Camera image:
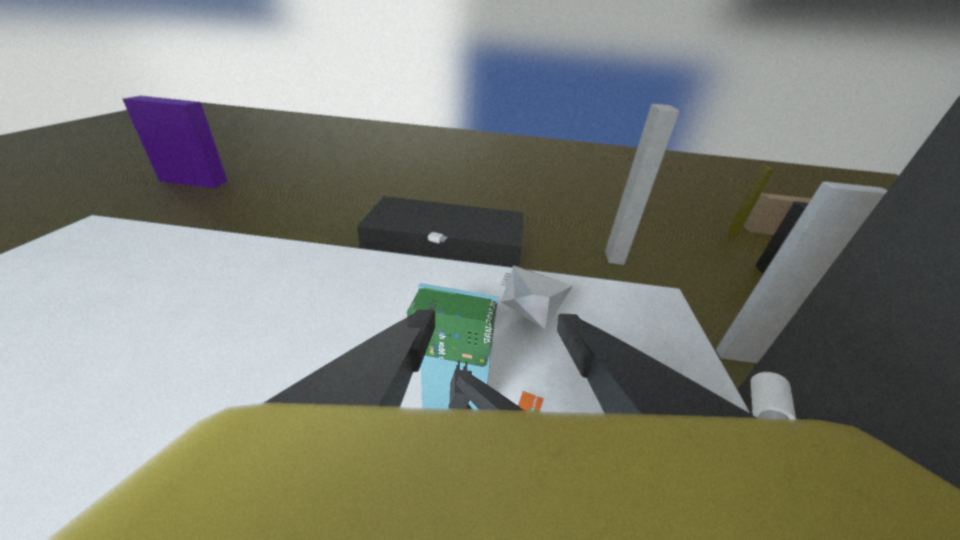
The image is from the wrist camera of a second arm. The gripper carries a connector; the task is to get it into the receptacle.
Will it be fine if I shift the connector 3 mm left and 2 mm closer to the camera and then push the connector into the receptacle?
Not yet. That move goes the wrong way. Tilt the connector's back end 13° left, pivoting on its tip. Roll it 11° counterclockwise, as seen from its back end. Move the connector 3 mm right and 2 mm closer to the camera. Then push it straight in.
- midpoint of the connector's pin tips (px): [460, 366]
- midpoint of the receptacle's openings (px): [472, 338]
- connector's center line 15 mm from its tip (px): [460, 385]
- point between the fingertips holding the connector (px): [457, 389]
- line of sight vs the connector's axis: 53°
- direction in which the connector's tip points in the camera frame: [-0.03, -0.62, 0.79]
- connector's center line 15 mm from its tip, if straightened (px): [455, 383]
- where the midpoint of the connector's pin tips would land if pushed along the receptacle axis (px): [468, 339]
